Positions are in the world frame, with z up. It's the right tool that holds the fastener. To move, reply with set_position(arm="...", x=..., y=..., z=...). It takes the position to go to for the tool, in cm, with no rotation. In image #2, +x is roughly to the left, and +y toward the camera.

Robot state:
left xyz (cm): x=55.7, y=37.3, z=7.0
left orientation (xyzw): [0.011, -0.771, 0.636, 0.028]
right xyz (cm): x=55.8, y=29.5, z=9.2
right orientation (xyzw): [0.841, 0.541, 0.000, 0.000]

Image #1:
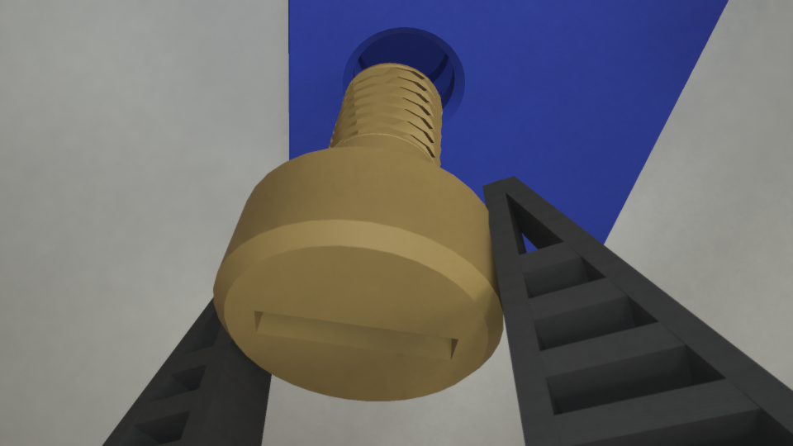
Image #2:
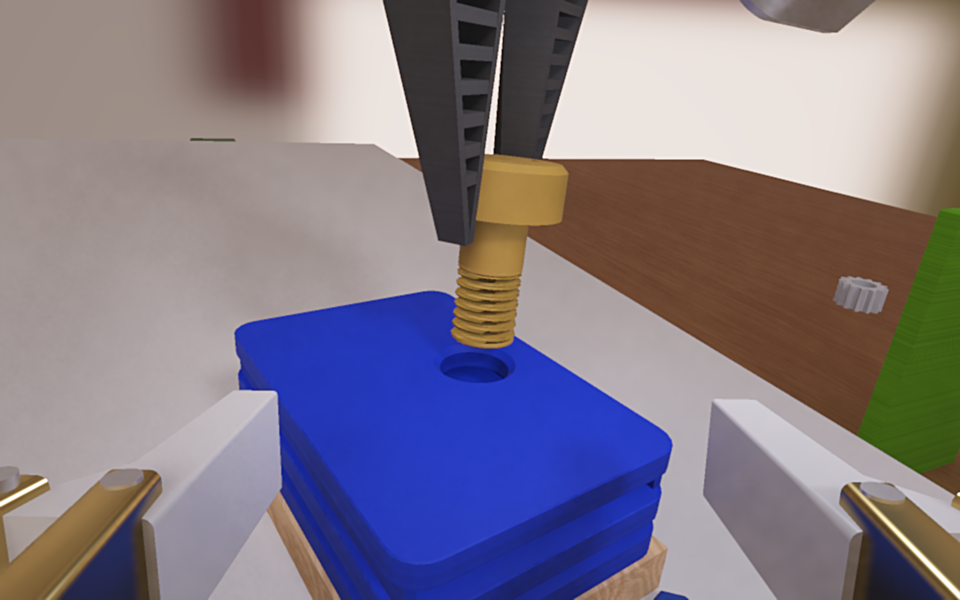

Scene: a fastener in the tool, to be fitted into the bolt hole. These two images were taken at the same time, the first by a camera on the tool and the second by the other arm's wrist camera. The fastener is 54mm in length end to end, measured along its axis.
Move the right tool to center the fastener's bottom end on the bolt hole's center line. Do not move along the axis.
set_position(arm="right", x=56.0, y=29.6, z=9.2)
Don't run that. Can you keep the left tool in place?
set_position(arm="left", x=55.7, y=37.3, z=7.0)
